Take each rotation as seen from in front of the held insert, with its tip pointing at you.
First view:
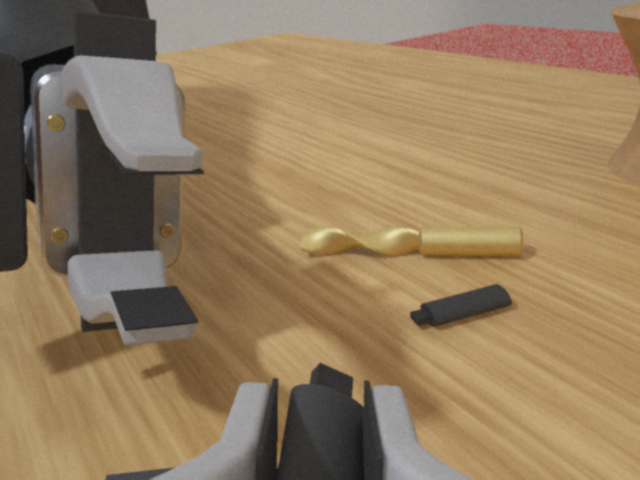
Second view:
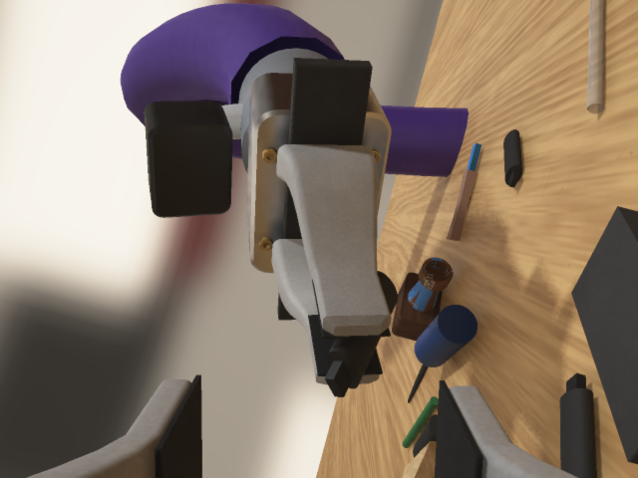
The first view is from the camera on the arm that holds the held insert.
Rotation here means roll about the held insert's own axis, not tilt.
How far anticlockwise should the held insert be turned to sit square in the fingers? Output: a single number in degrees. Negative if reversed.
-29
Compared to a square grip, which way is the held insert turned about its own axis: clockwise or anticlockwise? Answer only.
anticlockwise
